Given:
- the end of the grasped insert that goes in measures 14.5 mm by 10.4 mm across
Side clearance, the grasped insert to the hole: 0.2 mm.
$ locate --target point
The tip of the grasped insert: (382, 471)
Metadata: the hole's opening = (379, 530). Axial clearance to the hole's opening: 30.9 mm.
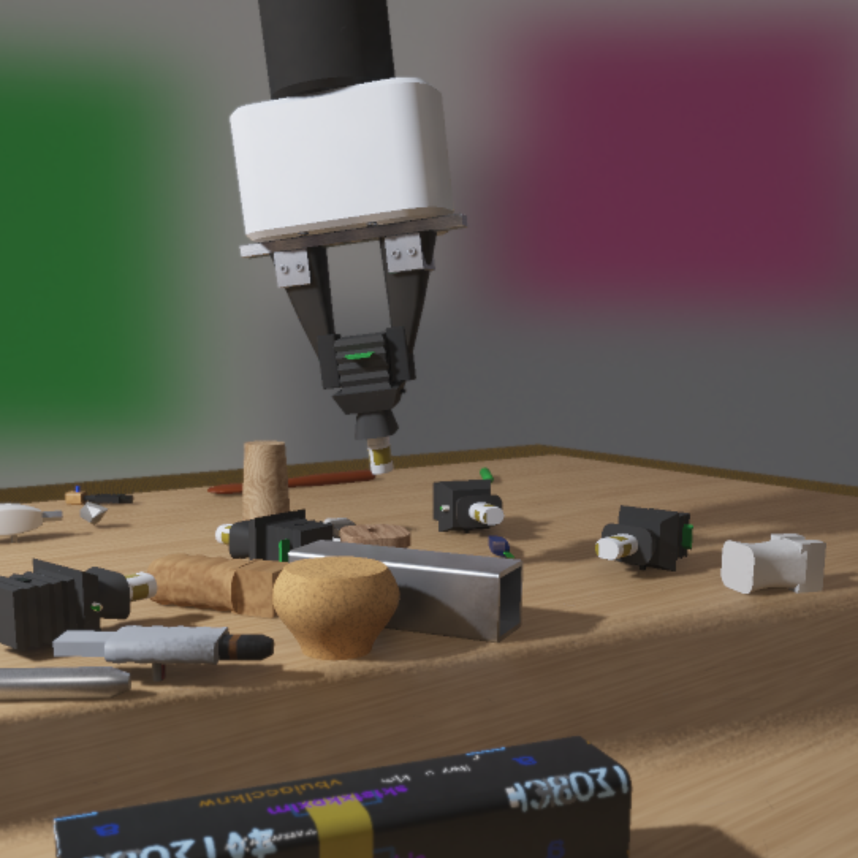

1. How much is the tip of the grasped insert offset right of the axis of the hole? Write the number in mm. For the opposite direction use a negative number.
+1.8

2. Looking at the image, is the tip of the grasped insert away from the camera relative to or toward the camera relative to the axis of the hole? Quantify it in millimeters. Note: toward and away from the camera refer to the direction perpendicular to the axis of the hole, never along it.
Unclear from this view: probably between 9.0 mm toward and 10.0 mm away. I'd look again from closer, or from another side.

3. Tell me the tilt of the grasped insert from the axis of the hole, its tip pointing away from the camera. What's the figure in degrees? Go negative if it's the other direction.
+3

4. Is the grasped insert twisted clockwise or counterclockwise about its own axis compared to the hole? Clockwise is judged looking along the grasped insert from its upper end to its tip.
Clockwise

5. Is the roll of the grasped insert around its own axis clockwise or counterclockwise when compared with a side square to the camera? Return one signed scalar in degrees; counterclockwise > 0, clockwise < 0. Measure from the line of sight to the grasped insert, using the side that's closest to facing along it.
-10

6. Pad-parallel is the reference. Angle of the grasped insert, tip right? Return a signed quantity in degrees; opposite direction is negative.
0

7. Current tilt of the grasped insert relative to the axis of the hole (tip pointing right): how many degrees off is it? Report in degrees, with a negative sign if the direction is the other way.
+9
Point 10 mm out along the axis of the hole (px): (379, 510)
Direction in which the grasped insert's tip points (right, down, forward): [0.13, 0.96, 0.25]
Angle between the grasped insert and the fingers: 5 degrees
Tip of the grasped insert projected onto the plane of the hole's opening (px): (382, 532)
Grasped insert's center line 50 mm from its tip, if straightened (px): (382, 369)
